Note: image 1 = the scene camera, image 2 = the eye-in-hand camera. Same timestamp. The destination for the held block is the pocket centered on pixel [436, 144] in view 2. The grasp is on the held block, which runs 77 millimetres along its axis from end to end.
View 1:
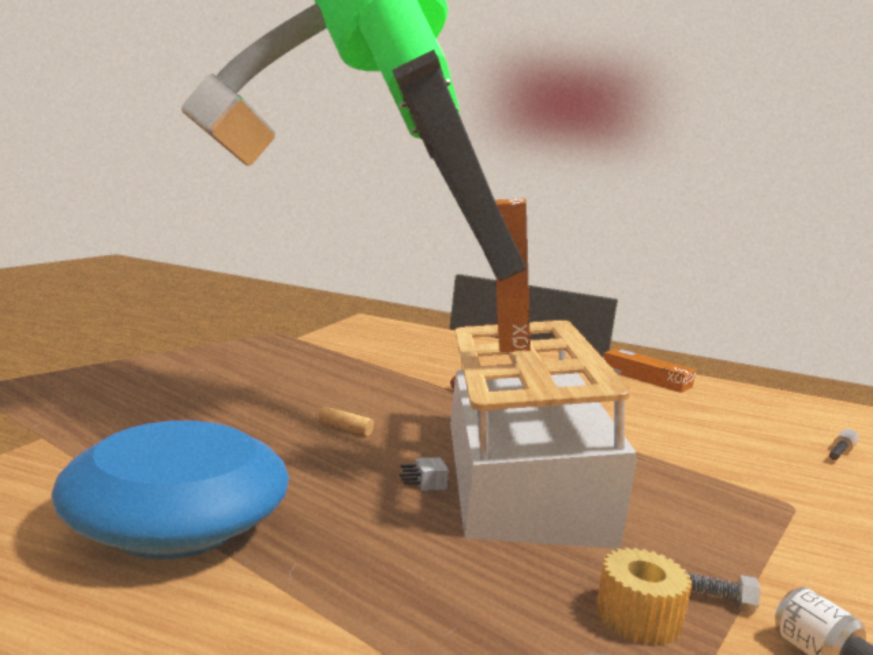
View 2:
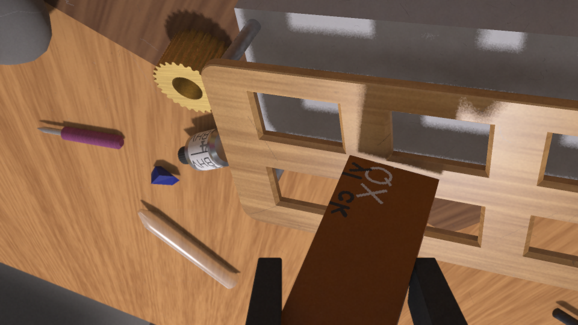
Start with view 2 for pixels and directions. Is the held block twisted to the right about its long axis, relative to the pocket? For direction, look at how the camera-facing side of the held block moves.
Yes

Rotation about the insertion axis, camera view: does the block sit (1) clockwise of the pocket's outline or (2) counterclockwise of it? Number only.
1

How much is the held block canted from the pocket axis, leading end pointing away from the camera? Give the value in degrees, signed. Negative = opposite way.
0

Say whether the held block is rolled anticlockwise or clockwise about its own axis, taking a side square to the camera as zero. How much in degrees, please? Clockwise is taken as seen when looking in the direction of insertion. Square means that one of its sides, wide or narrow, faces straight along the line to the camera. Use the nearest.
6° anticlockwise

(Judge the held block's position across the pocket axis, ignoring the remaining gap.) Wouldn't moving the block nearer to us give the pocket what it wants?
Yes

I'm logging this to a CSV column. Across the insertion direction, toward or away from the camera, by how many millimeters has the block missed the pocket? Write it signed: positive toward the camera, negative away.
-12
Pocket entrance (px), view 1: x=495, y=356
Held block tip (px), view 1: x=515, y=345
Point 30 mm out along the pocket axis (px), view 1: x=492, y=303
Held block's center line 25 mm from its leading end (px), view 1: x=513, y=299
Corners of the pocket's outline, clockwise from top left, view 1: x=477, y=351, x=508, y=348, x=514, y=362, x=481, y=365
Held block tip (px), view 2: x=391, y=183
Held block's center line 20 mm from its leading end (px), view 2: x=371, y=237
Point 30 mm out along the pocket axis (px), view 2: x=411, y=225
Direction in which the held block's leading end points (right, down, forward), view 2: [0.36, -0.70, 0.61]
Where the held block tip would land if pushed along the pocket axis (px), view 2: x=398, y=162
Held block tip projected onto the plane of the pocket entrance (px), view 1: x=515, y=361

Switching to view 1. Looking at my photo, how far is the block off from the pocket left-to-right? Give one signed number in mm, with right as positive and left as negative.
+11 mm

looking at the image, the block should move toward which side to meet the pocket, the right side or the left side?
the left side

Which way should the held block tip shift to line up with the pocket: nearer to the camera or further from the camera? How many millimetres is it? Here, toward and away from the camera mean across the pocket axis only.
10 mm further

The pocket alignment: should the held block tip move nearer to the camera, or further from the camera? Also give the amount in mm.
10 mm further
